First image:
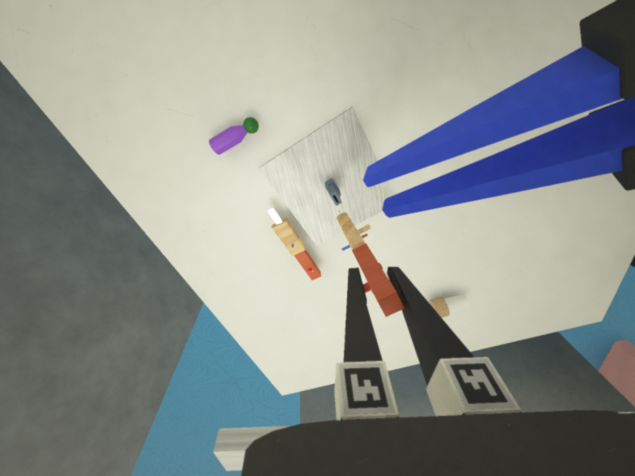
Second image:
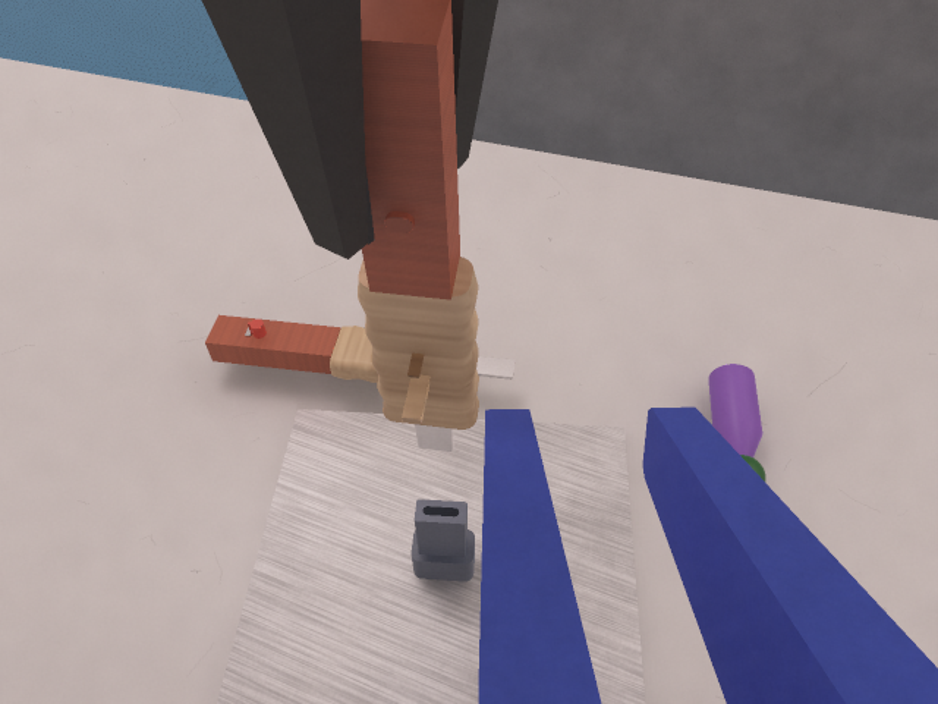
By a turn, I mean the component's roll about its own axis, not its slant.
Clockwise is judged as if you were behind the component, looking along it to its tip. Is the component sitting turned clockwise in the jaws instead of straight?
No
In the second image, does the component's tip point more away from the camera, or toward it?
Away
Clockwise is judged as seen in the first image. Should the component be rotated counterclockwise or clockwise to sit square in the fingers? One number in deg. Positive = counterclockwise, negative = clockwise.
-26
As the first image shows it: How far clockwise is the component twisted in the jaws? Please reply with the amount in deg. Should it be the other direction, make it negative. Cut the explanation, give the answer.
-26
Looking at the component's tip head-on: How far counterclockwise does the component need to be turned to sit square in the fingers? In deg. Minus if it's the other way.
26
